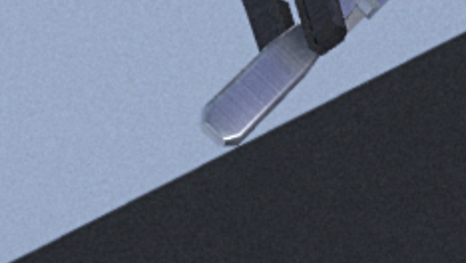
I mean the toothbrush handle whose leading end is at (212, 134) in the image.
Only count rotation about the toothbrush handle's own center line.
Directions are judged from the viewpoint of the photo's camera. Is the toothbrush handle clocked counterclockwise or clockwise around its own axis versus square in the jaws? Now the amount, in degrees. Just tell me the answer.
Counterclockwise, 10 degrees
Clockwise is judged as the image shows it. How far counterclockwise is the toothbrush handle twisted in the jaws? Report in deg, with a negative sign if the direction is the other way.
+10
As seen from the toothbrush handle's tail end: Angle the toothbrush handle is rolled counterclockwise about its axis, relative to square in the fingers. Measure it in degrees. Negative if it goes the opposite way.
-10
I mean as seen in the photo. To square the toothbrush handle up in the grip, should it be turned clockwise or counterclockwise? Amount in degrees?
Clockwise, 10 degrees
